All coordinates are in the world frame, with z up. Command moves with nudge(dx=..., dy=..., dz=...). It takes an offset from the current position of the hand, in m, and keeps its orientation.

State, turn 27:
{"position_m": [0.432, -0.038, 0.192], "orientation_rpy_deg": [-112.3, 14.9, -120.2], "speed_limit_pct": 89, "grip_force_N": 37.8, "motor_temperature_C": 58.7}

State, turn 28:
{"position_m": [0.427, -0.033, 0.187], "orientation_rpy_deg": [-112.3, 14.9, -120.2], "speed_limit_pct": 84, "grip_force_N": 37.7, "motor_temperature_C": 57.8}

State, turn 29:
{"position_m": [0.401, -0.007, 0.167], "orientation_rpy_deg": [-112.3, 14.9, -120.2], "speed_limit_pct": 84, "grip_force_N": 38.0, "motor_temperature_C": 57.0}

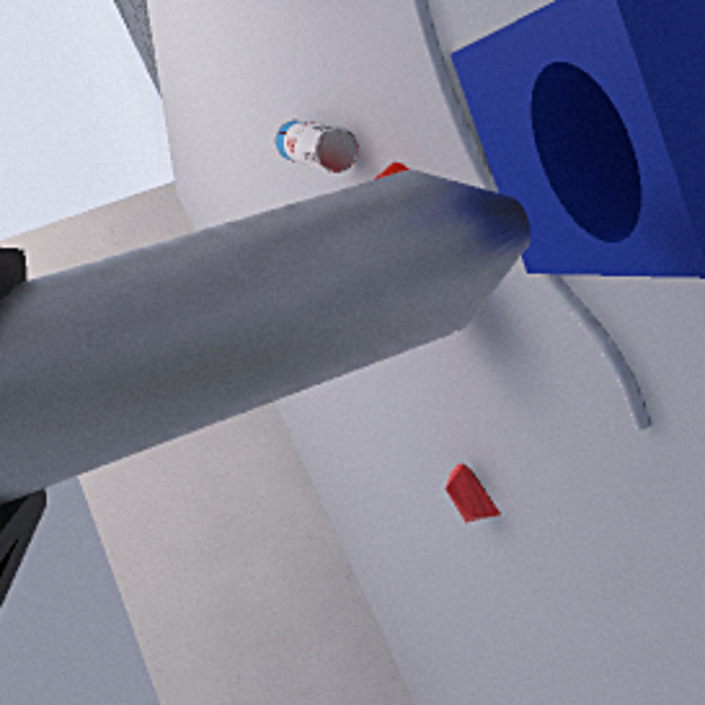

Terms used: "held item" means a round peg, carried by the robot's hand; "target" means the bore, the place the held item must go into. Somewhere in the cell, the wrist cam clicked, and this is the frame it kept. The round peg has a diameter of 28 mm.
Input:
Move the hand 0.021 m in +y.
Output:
nudge(dx=0.000, dy=0.021, dz=0.000)
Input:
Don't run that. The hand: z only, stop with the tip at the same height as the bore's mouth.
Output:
nudge(dx=0.000, dy=0.000, dz=-0.016)
